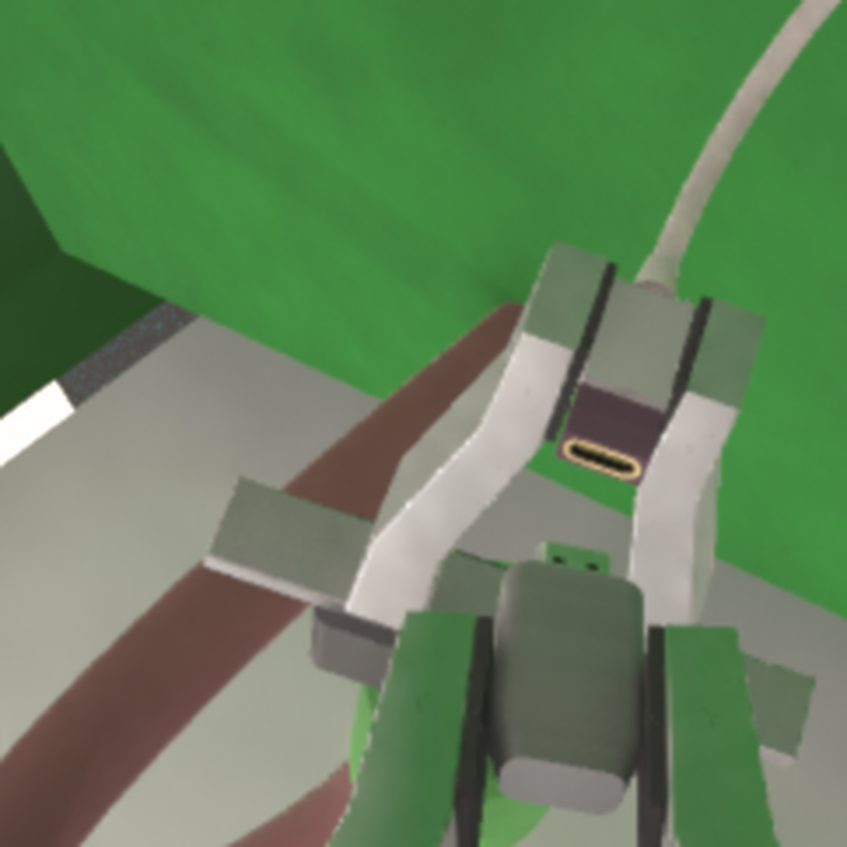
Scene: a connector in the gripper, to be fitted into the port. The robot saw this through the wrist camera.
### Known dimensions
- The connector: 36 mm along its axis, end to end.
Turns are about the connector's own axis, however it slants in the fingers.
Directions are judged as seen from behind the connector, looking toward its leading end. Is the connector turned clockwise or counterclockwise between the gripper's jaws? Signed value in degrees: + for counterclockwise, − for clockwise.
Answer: -10
